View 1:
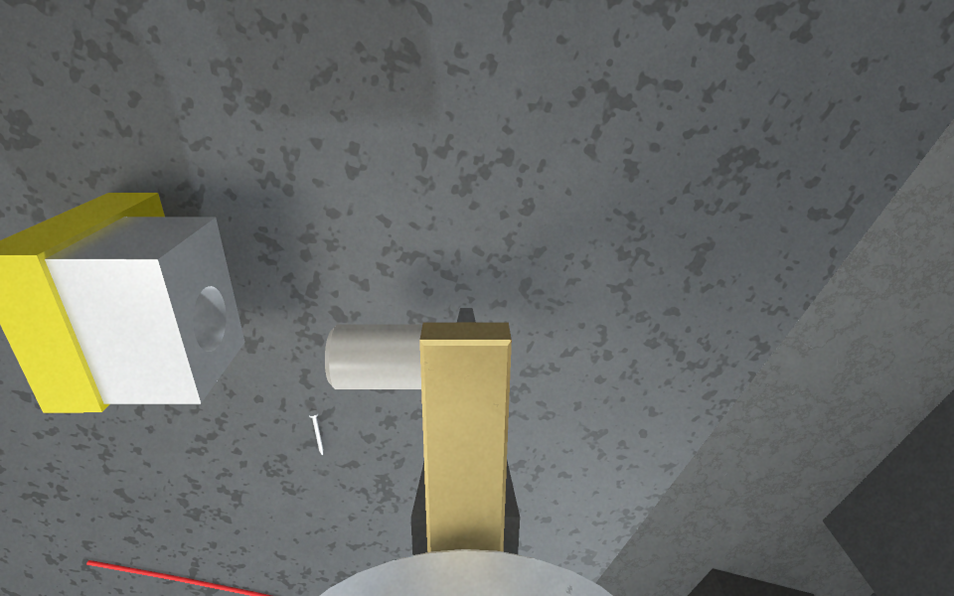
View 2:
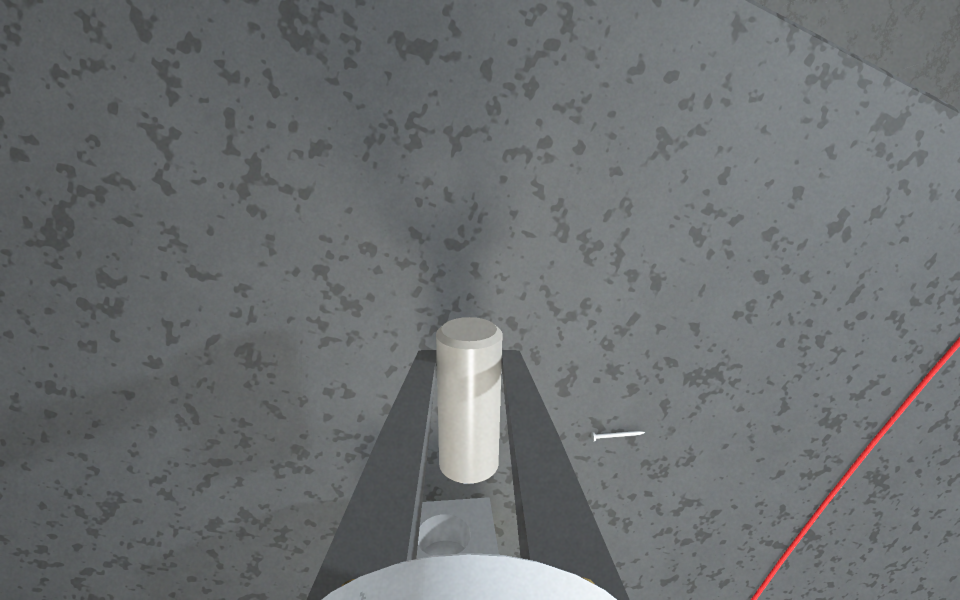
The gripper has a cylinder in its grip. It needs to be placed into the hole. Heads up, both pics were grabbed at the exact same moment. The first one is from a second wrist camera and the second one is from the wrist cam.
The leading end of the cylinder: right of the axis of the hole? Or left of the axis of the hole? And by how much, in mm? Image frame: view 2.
11 mm right

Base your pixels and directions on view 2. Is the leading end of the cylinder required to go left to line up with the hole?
yes

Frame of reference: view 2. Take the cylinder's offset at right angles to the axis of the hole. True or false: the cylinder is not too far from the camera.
True
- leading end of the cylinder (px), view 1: [332, 356]
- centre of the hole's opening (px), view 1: [210, 318]
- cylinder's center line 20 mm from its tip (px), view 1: [388, 356]
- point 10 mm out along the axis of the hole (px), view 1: [238, 319]
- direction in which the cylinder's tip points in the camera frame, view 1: [-1.00, 0.00, -0.02]
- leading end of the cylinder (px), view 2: [468, 466]
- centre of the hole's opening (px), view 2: [443, 535]
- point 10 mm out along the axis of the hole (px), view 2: [443, 517]
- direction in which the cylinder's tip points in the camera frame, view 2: [-0.01, 0.92, 0.38]
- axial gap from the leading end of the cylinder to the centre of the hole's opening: 45 mm
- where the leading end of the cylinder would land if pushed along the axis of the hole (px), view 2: [468, 550]
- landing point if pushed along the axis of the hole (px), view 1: [206, 356]

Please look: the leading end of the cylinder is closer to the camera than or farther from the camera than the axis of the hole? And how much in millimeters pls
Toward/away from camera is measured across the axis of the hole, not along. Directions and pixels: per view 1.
2 mm closer

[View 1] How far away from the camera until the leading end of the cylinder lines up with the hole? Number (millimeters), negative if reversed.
2

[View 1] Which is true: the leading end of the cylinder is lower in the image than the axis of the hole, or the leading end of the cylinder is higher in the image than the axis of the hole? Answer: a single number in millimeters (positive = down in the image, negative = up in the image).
14
